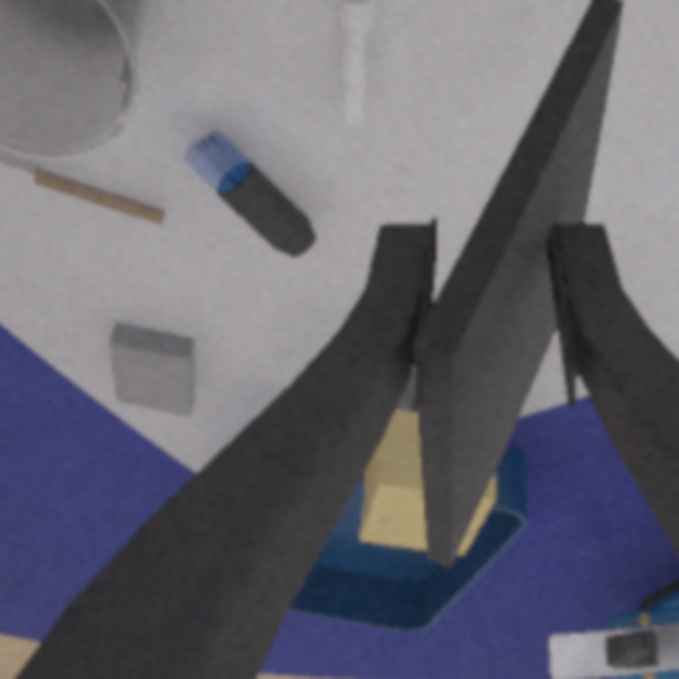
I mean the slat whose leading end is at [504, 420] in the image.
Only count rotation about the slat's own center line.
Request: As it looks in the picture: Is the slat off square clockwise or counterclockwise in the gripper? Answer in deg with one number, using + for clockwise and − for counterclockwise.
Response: 22.2
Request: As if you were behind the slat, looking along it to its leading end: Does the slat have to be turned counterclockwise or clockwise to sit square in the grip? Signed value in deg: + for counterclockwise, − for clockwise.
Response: 22.2
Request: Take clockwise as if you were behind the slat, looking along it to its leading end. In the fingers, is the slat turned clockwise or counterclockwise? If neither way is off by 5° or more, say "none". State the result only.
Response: Clockwise
